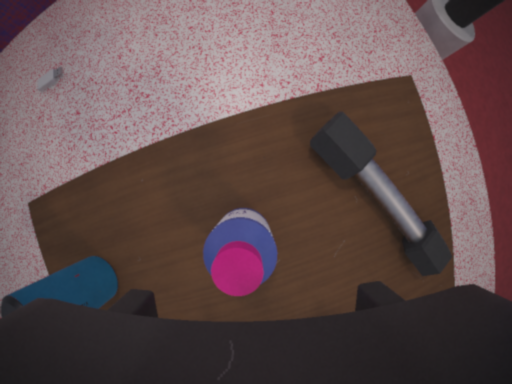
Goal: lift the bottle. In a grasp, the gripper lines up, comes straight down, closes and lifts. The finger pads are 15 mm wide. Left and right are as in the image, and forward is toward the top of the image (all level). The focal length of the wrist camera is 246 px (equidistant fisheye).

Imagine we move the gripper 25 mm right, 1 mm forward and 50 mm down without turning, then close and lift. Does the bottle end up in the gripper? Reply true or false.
false

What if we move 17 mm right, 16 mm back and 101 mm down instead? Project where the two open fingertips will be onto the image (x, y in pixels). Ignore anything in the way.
[223, 267] and [325, 262]

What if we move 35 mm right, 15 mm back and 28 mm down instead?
[240, 309] and [386, 294]

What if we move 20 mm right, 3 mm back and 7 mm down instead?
[206, 306] and [385, 292]

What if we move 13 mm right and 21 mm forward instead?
[182, 260] and [386, 249]
